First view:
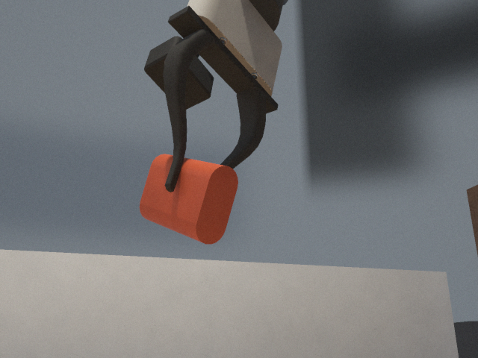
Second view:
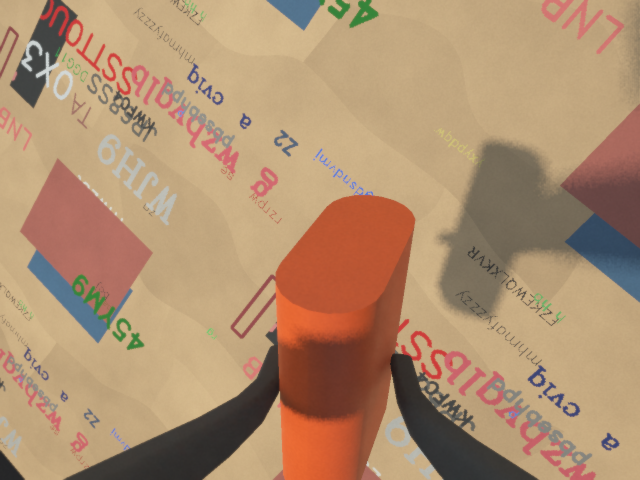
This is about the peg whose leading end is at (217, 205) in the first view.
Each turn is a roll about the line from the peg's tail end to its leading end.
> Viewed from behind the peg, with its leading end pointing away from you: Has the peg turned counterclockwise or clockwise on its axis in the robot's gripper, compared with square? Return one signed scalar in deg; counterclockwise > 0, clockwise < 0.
-18
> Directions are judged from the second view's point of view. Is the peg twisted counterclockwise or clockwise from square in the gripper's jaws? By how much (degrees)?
clockwise, 18°
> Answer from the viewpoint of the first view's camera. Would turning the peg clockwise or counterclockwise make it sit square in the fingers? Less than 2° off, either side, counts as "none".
clockwise
